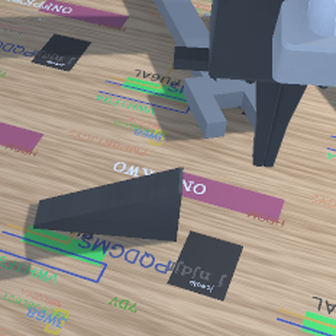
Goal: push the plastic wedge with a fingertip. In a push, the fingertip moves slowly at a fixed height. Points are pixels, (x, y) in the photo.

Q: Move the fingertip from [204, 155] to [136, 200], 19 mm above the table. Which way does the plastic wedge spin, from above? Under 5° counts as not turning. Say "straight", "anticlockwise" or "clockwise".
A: clockwise
